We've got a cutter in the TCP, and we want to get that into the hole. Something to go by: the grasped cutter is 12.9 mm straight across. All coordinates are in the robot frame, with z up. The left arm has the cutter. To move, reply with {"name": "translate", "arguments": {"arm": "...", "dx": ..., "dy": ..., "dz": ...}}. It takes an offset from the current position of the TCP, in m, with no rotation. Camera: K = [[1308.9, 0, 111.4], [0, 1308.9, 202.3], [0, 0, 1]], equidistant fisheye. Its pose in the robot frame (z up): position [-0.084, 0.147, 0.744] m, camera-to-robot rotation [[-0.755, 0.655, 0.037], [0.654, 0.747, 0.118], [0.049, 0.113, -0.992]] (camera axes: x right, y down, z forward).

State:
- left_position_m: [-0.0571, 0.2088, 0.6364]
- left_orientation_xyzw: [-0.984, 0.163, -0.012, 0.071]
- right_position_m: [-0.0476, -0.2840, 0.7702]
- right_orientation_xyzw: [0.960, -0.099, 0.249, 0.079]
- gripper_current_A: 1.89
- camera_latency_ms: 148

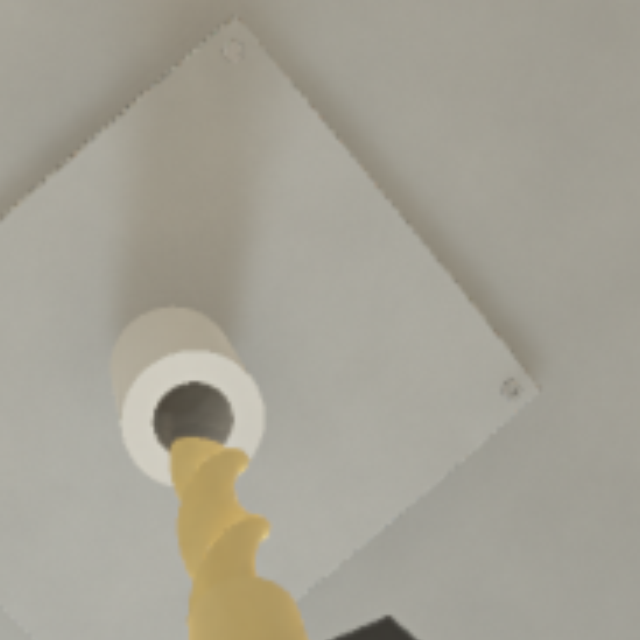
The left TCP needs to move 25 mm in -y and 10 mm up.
{"name": "translate", "arguments": {"arm": "left", "dx": 0.0000, "dy": -0.0250, "dz": 0.0100}}
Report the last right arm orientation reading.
[0.960, -0.099, 0.249, 0.079]
